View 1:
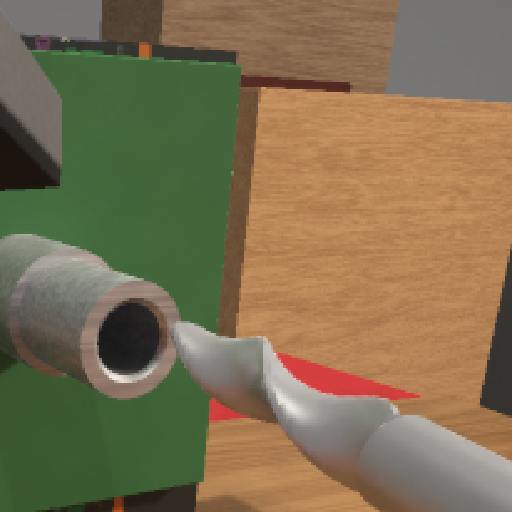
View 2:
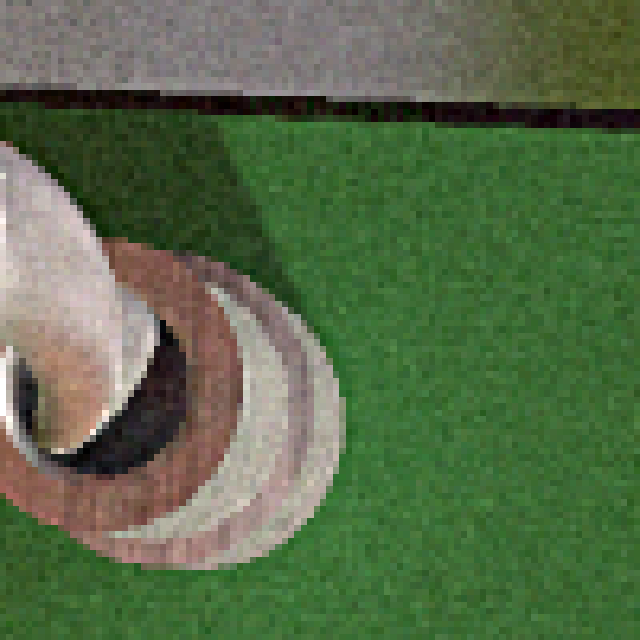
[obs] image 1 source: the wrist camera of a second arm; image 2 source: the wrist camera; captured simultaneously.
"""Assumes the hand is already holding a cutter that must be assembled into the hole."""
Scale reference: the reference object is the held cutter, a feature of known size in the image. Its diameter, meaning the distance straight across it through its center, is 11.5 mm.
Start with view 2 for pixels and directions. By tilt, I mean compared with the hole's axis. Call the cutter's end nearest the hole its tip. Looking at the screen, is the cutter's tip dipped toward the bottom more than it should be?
Yes
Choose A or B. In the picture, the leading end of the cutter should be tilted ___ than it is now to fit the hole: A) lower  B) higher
B
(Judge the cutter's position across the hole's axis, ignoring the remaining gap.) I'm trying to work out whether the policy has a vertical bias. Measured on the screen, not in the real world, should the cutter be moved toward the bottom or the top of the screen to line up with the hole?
Top
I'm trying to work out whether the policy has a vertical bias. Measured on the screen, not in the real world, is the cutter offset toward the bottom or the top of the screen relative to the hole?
Bottom
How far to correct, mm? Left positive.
3.4 mm
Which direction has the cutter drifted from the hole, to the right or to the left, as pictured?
It has drifted to the right.
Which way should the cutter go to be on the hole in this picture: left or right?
left
